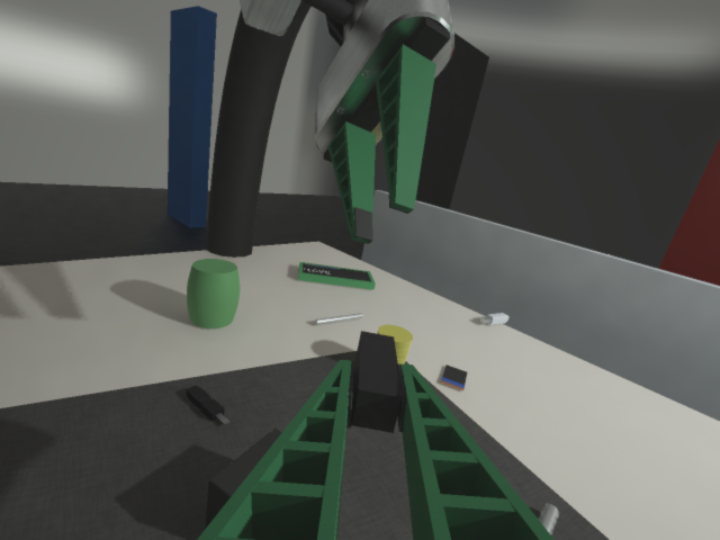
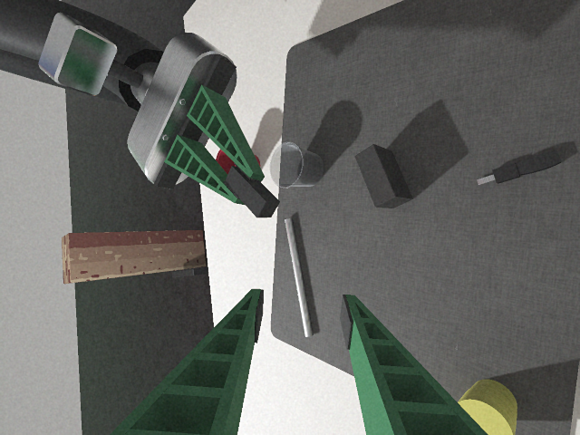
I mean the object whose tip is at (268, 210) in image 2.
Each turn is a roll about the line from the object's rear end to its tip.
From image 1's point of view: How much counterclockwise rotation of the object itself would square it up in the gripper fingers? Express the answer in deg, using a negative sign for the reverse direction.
+7.6
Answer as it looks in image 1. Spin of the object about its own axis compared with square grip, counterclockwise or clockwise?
Clockwise
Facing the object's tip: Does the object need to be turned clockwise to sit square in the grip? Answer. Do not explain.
Yes
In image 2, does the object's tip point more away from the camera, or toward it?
Toward
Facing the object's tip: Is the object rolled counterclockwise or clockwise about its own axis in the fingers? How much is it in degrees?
7.6° counterclockwise
